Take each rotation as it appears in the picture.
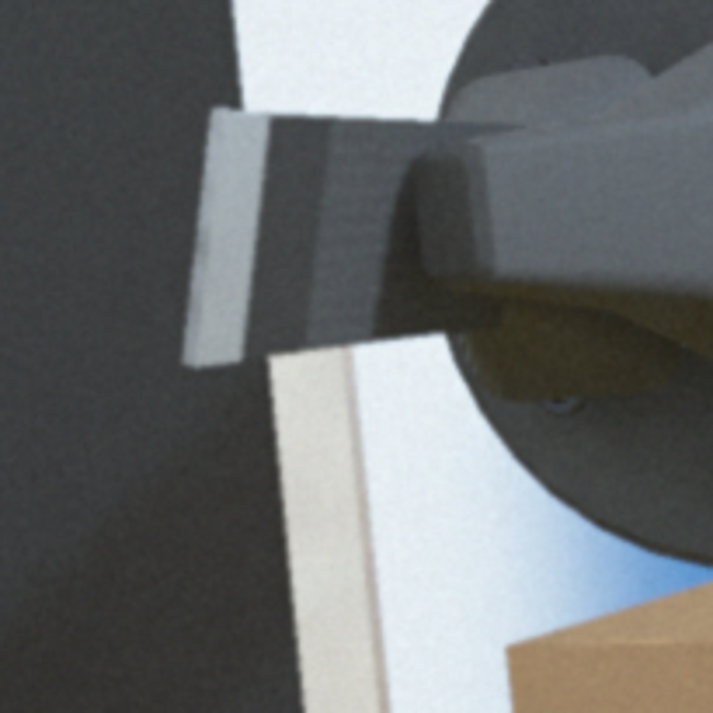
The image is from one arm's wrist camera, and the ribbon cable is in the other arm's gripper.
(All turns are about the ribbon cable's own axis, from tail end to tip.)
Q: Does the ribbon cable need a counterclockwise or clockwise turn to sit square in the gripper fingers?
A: counterclockwise

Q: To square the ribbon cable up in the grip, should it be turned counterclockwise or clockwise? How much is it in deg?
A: counterclockwise, 15.8°
